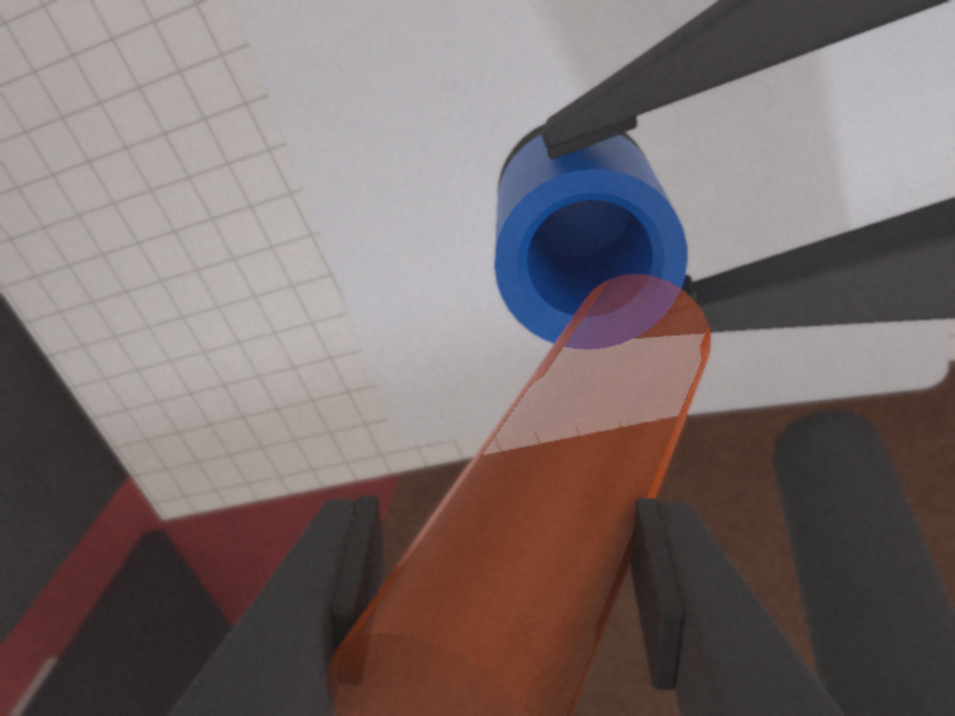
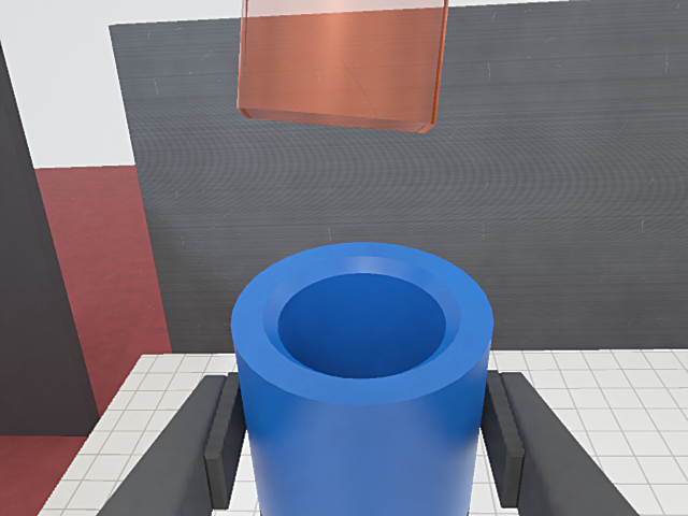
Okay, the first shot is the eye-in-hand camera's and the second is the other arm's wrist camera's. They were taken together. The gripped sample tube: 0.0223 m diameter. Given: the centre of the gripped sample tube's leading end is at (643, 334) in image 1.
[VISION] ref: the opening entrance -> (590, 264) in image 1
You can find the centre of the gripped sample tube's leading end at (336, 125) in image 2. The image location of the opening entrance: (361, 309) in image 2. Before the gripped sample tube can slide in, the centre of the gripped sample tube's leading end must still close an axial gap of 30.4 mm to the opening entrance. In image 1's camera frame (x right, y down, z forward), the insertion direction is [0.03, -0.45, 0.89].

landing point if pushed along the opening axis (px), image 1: (622, 265)
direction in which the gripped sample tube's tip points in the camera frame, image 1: [0.39, -0.46, 0.80]
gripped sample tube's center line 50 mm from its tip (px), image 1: (541, 523)
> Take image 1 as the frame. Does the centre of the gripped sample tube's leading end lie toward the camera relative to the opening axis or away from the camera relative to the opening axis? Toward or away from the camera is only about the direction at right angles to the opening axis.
away
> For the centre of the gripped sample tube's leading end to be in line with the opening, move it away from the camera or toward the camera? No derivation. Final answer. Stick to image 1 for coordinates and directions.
toward
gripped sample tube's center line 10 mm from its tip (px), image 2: (343, 33)
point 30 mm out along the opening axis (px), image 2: (358, 112)
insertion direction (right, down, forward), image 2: [0.02, 0.85, 0.53]
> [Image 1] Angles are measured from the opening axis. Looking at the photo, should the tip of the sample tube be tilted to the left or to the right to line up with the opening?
To the left.
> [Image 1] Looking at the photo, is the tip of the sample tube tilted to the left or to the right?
To the right.
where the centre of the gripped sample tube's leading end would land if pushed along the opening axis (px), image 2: (343, 334)
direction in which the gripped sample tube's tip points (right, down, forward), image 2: [-0.08, 0.98, 0.19]
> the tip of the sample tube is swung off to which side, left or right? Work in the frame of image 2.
left
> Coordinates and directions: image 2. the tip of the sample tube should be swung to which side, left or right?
right
